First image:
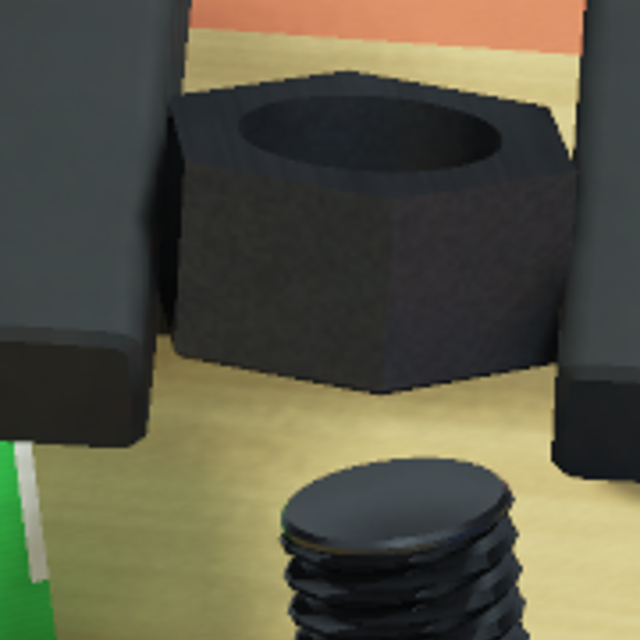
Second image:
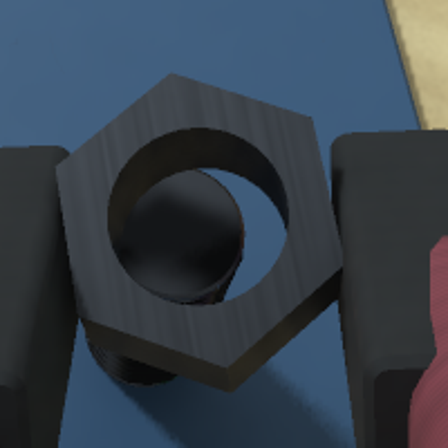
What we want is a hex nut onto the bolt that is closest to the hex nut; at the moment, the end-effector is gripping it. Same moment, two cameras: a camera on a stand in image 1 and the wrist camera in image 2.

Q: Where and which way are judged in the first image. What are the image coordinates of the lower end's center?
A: (358, 326)
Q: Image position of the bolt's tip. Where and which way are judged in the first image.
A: (394, 498)
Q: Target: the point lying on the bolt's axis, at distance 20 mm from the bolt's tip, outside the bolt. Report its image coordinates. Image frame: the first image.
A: (343, 46)
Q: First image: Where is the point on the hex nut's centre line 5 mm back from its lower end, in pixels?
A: (365, 213)
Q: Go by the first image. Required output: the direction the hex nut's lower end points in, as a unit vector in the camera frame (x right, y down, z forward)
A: [-0.10, 0.96, 0.26]
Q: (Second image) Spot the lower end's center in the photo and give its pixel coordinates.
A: (203, 250)
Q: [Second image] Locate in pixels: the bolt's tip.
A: (176, 229)
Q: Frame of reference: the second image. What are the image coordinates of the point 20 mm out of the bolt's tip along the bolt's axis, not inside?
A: (211, 122)
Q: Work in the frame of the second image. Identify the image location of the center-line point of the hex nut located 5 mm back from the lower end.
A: (200, 230)
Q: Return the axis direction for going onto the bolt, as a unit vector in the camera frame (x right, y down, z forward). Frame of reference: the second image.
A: [-0.12, 0.48, 0.87]
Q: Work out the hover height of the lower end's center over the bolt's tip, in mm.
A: 6.5 mm
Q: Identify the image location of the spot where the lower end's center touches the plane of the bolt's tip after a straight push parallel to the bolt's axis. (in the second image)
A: (192, 279)
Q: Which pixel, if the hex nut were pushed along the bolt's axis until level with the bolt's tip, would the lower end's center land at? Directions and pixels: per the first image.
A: (374, 469)
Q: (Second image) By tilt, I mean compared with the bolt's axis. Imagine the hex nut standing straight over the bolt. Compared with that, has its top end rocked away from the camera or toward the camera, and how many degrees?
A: Toward the camera, 6 degrees.
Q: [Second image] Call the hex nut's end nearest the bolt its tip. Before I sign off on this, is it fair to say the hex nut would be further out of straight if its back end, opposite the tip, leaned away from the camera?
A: No
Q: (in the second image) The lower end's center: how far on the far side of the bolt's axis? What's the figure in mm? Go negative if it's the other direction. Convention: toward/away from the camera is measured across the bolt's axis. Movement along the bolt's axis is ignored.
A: -2.9
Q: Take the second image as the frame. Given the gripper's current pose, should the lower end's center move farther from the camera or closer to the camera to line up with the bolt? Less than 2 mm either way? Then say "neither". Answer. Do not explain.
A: farther
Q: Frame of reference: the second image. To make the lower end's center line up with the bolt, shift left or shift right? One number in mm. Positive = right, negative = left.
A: -2.2
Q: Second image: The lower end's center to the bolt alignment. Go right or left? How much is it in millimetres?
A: left, 2.2 mm
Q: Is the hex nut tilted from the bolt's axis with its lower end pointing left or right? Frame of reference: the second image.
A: right
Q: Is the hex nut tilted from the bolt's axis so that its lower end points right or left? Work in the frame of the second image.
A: right
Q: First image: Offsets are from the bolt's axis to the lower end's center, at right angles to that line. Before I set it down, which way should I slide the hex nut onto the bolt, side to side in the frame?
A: Right
